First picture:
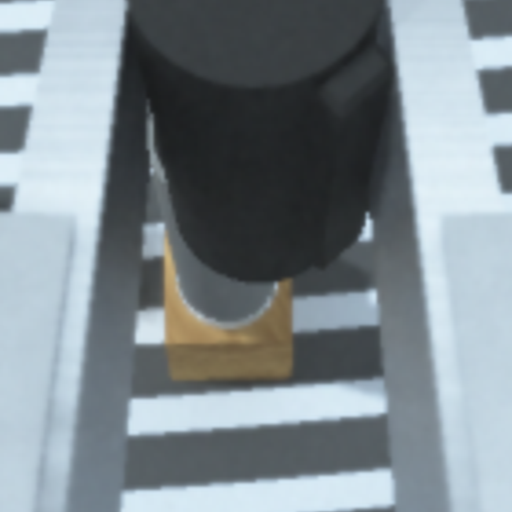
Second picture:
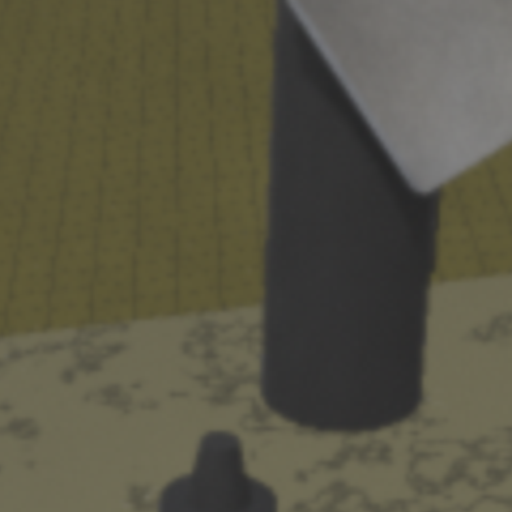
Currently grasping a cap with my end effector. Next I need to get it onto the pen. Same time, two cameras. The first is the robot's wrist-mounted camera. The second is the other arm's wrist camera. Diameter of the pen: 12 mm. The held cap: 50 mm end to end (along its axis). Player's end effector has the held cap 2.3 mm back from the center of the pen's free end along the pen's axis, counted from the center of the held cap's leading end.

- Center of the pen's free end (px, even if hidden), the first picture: [210, 84]
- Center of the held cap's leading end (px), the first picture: [259, 199]
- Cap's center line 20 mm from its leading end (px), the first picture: [258, 127]
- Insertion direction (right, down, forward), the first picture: [0.00, 0.40, 0.92]
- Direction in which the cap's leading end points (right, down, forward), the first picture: [0.01, 0.41, 0.91]
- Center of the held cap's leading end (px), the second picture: [340, 396]
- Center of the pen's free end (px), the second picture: [220, 440]
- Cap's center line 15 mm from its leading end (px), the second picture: [348, 246]
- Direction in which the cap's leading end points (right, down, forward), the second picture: [-0.06, 0.93, 0.36]
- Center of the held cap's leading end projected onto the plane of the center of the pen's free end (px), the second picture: [339, 418]
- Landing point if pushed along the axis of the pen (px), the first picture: [259, 206]
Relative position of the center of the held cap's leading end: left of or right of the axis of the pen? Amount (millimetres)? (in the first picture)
3.8 mm right
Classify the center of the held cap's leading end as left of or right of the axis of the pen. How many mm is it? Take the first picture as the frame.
3.8 mm right
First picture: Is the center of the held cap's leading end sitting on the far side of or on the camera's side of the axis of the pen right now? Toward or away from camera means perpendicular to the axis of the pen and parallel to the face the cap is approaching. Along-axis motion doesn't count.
Camera's side
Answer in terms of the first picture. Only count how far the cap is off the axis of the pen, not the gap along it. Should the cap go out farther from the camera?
Yes
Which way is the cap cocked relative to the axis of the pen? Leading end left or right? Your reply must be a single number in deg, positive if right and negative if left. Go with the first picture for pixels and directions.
0
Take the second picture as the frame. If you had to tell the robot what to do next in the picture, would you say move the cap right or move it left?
I'd say move it left.
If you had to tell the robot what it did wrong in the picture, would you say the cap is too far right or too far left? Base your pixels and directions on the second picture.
I'd say it's too far right.
